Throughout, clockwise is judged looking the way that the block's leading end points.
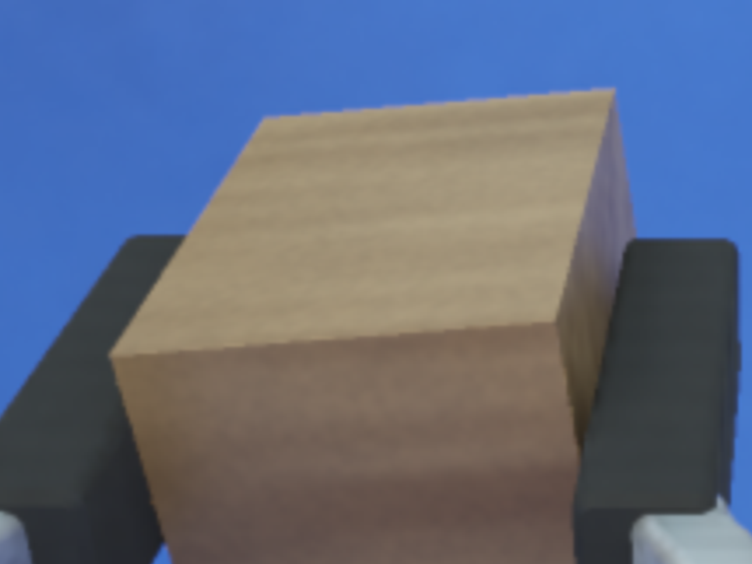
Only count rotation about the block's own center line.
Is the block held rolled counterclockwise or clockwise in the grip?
counterclockwise
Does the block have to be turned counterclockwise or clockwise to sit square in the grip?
clockwise
